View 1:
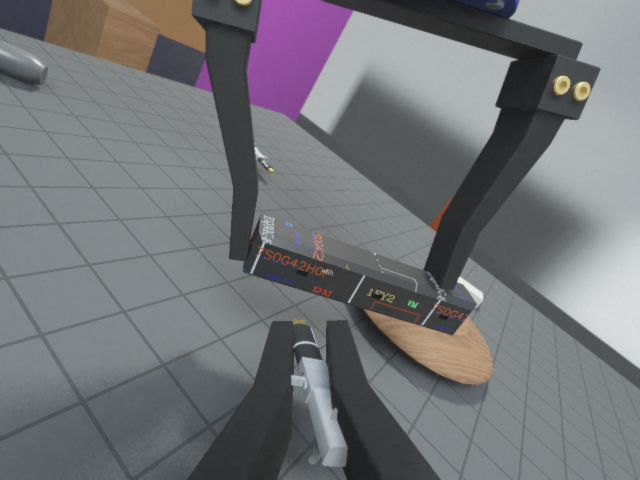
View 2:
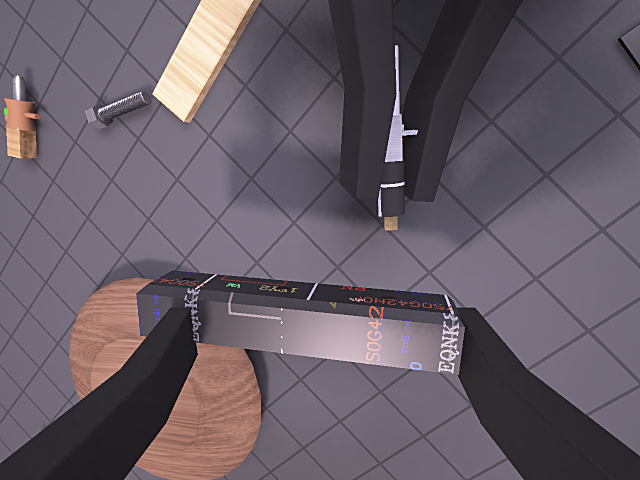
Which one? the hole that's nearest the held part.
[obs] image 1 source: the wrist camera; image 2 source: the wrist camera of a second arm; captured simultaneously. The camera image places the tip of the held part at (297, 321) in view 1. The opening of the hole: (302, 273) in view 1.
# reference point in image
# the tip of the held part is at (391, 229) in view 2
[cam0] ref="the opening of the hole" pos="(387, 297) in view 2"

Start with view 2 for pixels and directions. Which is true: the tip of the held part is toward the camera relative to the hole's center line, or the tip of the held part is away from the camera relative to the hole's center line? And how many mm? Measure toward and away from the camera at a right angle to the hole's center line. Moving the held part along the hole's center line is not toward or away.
away, 6 mm
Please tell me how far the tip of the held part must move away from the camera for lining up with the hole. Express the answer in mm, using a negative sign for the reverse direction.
-6
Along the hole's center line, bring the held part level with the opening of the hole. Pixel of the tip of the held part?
(386, 289)
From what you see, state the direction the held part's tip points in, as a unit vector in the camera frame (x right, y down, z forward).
[0.10, 0.93, 0.35]
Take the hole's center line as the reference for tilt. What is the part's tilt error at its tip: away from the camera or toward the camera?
The tip is off by 8.4° away from the camera.
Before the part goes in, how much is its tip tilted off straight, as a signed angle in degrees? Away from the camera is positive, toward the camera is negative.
+8.4°
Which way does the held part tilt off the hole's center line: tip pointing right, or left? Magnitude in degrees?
right, 5.7°
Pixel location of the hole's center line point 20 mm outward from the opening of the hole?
(392, 229)
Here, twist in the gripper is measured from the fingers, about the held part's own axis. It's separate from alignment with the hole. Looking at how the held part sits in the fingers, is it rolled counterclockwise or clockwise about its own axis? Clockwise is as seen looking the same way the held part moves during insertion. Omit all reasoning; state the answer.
clockwise
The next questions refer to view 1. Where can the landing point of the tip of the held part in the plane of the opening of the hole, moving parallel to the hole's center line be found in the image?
(296, 286)
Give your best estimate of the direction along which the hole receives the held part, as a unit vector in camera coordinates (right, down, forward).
[-0.08, -0.49, 0.86]
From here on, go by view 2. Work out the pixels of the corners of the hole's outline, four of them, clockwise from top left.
(380, 295), (394, 296), (394, 299), (380, 298)
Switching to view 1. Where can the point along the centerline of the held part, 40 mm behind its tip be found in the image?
(330, 427)
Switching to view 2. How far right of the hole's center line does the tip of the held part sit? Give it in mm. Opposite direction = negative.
0
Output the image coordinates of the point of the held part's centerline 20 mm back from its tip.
(388, 159)
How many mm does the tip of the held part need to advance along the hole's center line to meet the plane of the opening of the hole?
19 mm
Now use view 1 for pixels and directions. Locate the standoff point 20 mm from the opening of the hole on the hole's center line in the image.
(304, 309)
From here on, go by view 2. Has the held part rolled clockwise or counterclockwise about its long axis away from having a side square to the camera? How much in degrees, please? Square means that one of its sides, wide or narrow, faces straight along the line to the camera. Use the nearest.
Unclear from this view: somewhere between 6.0° clockwise and 31.0° counterclockwise. A closer look or another angle would help.
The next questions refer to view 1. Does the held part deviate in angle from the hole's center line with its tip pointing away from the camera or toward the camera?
away
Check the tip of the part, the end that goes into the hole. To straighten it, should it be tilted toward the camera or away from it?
Toward the camera
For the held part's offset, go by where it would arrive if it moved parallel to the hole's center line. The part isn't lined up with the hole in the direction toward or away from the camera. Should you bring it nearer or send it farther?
Nearer
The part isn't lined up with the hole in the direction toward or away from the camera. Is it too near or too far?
Too far
